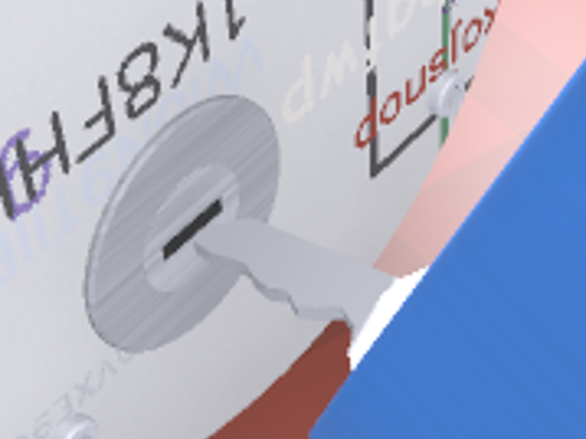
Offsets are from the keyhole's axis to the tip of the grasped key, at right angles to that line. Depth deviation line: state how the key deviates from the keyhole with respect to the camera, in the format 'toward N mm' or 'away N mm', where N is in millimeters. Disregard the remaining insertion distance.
toward 1.3 mm

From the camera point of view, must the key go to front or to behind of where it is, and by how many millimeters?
To behind, 1.3 mm

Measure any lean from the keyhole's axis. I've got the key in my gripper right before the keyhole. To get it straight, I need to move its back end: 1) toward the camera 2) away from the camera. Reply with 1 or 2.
2

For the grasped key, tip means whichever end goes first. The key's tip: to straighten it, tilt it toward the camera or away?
Toward, by 5°.

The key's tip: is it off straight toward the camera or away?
Away, by 5°.

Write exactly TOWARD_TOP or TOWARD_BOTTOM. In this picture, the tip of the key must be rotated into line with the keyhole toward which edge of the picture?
TOWARD_TOP
